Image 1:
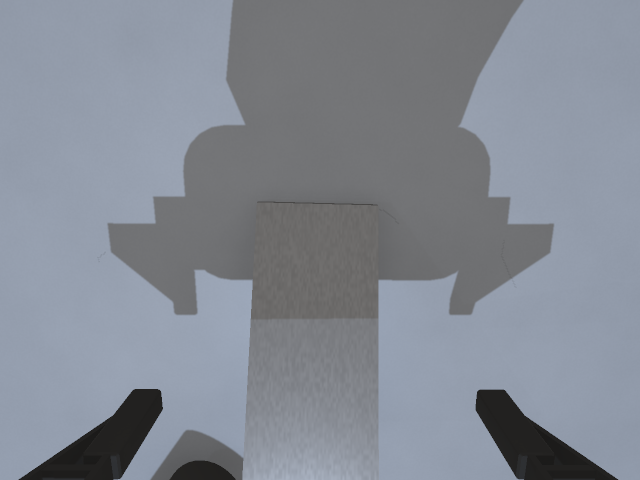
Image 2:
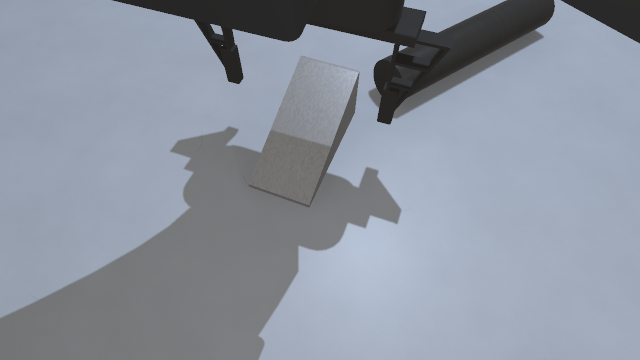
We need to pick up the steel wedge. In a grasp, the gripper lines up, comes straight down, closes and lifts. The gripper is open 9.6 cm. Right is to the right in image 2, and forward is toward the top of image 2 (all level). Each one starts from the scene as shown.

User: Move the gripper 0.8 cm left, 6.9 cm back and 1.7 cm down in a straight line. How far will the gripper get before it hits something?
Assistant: All the way

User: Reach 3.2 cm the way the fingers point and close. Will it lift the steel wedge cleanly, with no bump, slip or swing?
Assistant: Yes.

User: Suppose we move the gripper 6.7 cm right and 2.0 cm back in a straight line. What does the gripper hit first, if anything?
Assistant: Nothing

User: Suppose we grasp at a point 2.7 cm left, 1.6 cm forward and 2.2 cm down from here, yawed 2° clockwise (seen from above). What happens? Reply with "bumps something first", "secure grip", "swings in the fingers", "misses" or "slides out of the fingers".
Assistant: bumps something first

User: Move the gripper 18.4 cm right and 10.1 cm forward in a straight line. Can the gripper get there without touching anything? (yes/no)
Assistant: no

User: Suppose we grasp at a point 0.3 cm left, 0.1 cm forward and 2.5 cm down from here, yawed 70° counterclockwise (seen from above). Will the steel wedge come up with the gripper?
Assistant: No.
